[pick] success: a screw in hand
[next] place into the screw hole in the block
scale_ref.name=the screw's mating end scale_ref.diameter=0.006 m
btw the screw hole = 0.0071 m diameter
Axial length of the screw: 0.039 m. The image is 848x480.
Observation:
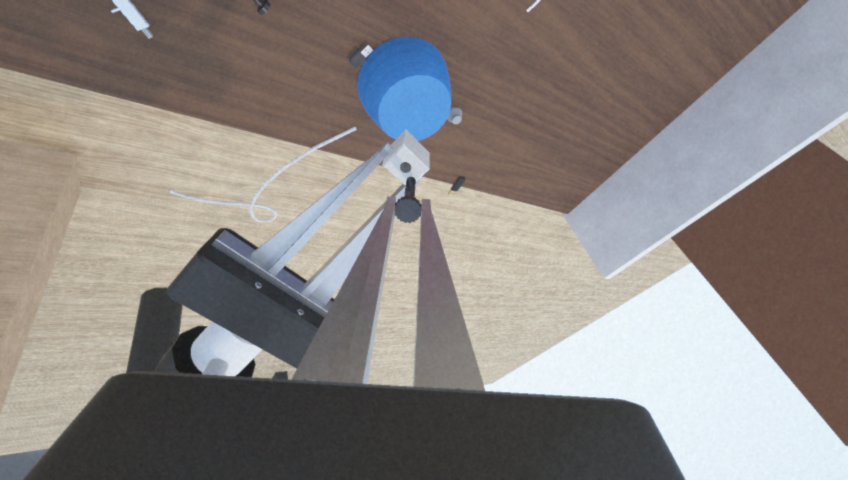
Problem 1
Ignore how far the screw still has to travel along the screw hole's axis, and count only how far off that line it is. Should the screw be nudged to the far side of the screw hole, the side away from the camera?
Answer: No
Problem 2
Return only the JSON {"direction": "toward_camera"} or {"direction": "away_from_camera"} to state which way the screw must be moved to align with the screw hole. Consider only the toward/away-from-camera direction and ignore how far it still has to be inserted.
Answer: {"direction": "toward_camera"}
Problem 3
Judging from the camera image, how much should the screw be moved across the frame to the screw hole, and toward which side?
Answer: 4.3 mm toward the left
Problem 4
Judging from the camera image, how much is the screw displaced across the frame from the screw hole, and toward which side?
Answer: 4.3 mm toward the right
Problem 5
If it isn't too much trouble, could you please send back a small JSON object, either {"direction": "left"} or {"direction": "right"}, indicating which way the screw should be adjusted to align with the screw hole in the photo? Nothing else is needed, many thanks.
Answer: {"direction": "left"}
